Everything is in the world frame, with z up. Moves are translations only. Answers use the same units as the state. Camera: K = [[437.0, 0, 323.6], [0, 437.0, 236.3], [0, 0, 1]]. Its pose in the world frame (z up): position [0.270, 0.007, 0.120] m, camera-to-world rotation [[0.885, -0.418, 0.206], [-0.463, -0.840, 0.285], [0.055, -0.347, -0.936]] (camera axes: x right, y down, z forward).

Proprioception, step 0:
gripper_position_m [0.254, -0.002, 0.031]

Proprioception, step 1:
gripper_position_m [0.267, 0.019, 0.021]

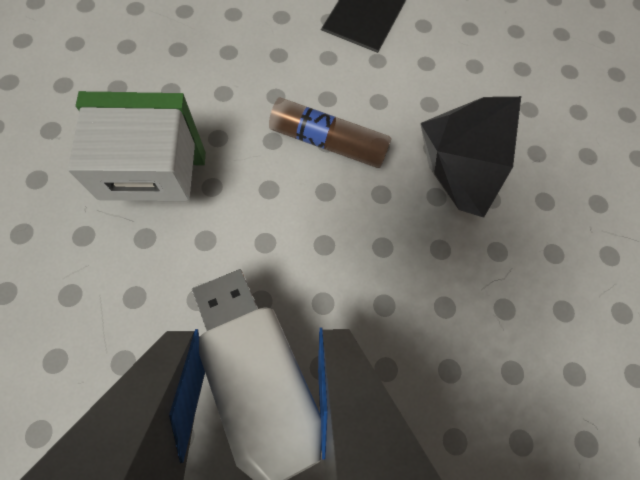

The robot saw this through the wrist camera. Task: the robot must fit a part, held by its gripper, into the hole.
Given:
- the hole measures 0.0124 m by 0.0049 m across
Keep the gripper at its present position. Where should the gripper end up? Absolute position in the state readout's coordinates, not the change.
[0.267, 0.019, 0.021]
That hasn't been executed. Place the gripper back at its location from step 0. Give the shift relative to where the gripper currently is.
[-0.013, -0.021, 0.010]
